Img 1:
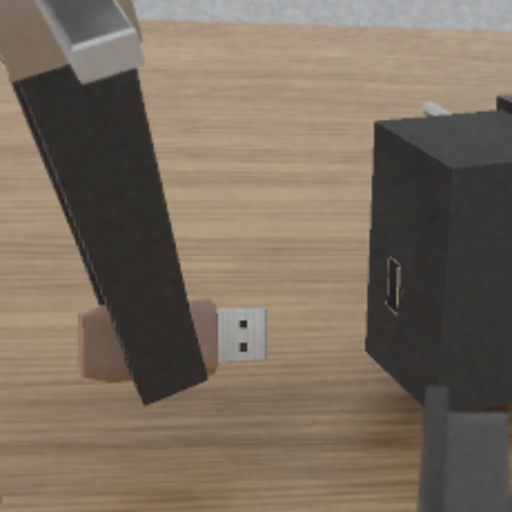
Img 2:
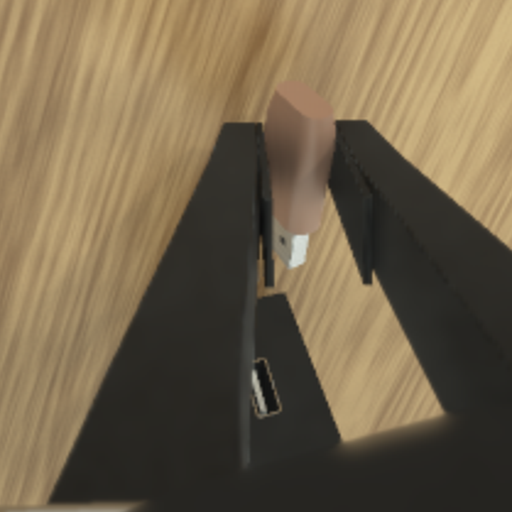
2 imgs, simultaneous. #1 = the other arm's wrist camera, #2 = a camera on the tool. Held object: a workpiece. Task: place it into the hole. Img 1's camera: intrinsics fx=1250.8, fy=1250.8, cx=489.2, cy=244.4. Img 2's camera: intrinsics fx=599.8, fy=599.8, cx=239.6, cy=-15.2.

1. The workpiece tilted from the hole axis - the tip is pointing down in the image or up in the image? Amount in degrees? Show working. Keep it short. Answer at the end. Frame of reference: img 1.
Tip at (264, 332)
30 mm back along its center line: (132, 341)
If it were straight, that would be at (135, 355)
The difference has a component of 14.1 px up in the image
At about 4.53 px/mm, that's 14.1 / 4.53 = 3.1 mm
Its rear end leans asin(3.1 / 30) = 6° that way, so its tip points down in the image
Answer: Down, 6°
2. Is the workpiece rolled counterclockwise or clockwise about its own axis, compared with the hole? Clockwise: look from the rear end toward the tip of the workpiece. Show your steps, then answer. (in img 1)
Across its tip, its midline runs from (264, 307) to (264, 358)
Matched to the hole, that would run from (266, 309) to (262, 356)
So it's rolled about 17° counterclockwise
Answer: Counterclockwise
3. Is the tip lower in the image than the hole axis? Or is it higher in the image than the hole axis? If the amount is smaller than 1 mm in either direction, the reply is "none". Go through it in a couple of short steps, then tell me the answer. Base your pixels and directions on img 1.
Tip at (264, 332), hole at (393, 285)
Gap along the axis ≈ 28.9 mm
Pushed straight in, it lands at (376, 313)
Its miss has a component of 24.2 px down in the image
Scale that way ≈ 4.17 px/mm
Offset = 24.2 / 4.17 = 5.8 mm
Answer: Lower
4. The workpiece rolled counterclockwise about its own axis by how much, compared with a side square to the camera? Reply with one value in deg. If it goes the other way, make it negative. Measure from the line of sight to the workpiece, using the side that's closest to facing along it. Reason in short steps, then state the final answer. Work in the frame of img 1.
Across its tip, its midline runs from (264, 307) to (264, 358)
Square to the camera, that would run from (262, 307) to (265, 358)
So it's rolled about 8° clockwise
Answer: -8
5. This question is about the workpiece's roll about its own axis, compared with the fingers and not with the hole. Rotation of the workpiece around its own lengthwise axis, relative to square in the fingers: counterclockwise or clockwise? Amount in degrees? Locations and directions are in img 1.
Counterclockwise, 31°
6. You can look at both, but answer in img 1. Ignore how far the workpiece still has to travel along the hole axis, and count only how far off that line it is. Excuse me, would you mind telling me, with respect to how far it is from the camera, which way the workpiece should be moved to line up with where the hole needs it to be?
Nearer the camera
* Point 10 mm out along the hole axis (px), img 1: (354, 292)
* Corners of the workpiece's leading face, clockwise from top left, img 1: (261, 306), (266, 308), (267, 359), (261, 357)
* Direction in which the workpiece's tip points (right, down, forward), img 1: [0.89, -0.03, 0.46]
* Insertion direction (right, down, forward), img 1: [0.85, -0.13, 0.50]
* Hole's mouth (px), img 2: (261, 386)
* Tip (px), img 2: (281, 247)
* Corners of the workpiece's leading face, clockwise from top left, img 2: (259, 232), (275, 226), (304, 262), (288, 270)
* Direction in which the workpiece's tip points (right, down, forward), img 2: [-0.08, 0.91, 0.40]
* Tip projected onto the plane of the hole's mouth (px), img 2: (281, 338)
